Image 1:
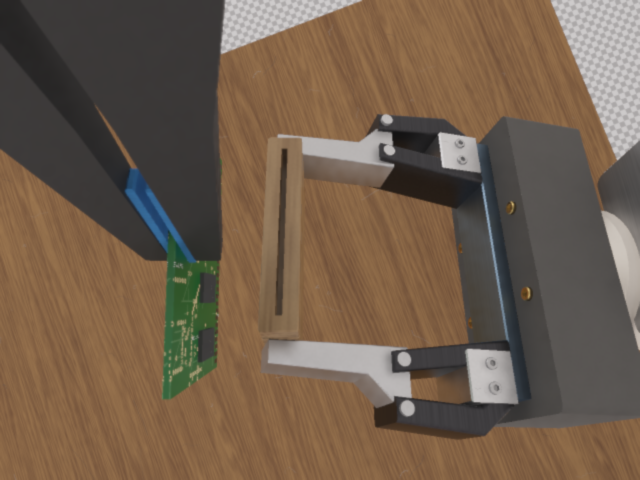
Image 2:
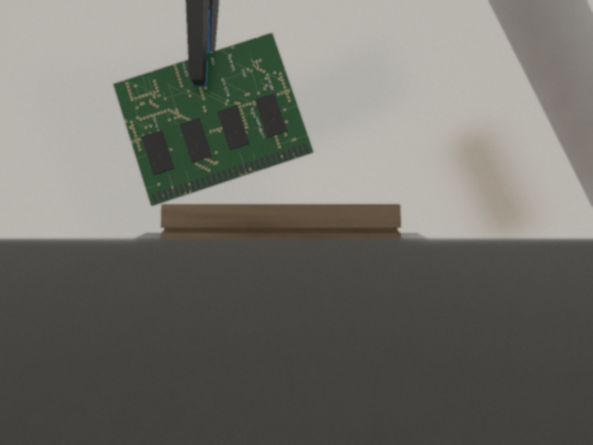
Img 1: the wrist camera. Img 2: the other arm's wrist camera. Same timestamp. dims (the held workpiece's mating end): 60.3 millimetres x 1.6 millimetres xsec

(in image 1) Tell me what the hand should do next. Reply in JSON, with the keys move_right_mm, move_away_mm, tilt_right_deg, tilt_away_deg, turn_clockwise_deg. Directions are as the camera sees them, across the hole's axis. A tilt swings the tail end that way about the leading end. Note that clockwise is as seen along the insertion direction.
{"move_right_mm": 22.2, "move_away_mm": 11.4, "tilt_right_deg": 5, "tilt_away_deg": 18, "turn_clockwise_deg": 0}
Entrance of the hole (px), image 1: [281, 225]
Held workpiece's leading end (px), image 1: [216, 261]
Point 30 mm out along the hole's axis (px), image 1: [274, 175]
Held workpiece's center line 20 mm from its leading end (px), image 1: [201, 255]
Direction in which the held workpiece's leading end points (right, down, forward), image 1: [-0.01, 0.12, 0.99]
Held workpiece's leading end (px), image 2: [233, 179]
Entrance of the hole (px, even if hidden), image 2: [281, 206]
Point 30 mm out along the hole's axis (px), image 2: [281, 111]
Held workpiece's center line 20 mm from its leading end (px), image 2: [215, 126]
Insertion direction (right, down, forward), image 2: [0.00, 1.00, -0.09]
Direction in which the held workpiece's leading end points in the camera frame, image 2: [0.32, 0.95, -0.07]
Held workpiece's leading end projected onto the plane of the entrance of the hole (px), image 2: [232, 211]
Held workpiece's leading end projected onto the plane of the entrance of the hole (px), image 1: [223, 275]
